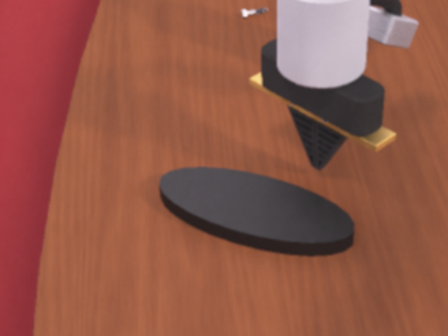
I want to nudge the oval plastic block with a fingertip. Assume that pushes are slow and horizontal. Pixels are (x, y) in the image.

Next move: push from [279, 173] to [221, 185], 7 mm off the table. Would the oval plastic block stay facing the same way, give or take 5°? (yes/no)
no
